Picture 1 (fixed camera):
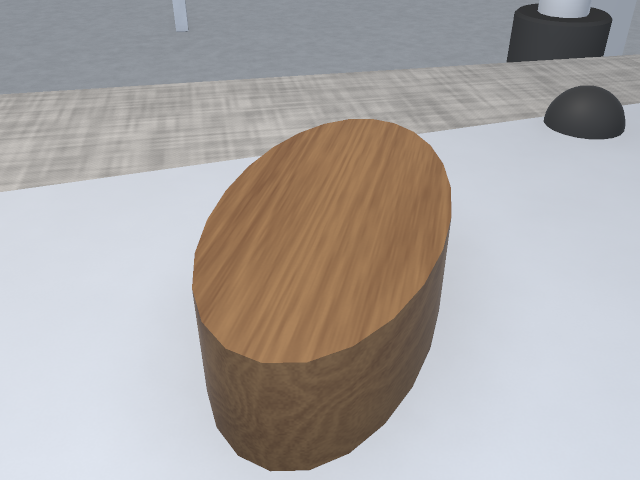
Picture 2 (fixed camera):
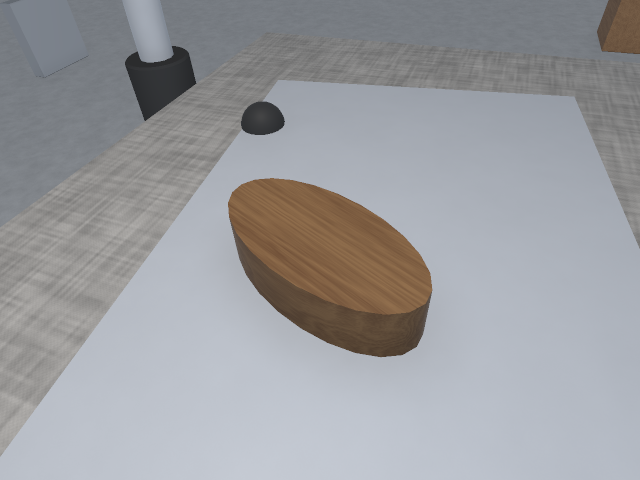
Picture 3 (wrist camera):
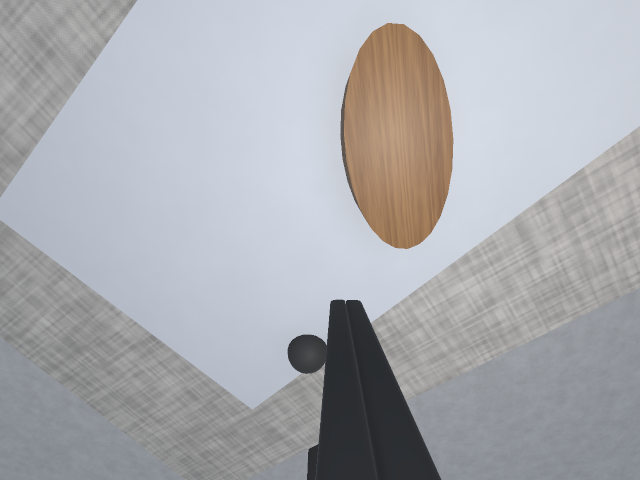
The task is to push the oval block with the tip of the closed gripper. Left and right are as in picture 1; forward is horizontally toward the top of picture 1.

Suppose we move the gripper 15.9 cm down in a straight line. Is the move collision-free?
Yes.
